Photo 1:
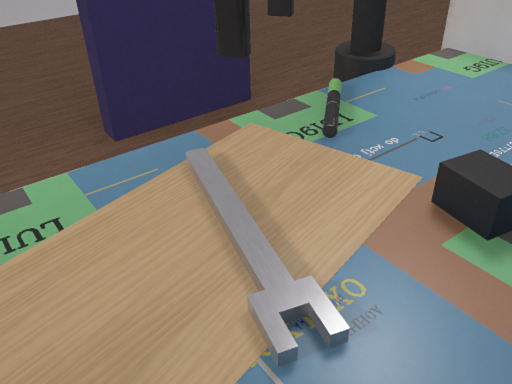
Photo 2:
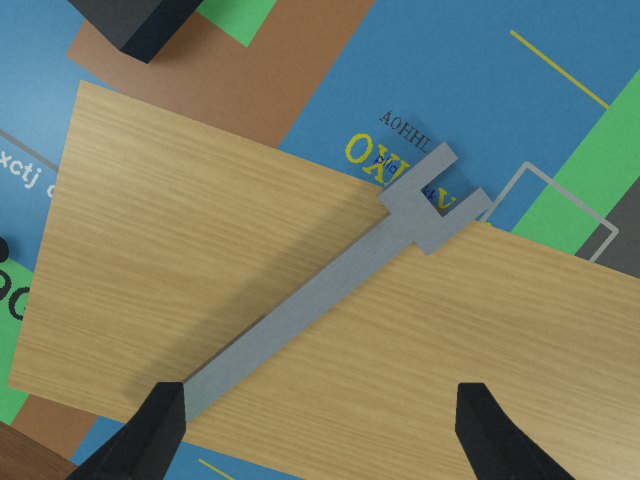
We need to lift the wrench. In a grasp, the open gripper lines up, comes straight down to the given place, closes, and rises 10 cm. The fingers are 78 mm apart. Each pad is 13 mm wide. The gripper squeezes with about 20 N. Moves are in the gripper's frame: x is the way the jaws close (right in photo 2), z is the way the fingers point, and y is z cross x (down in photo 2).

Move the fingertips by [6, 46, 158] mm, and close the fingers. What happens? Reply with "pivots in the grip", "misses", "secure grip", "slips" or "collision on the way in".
collision on the way in
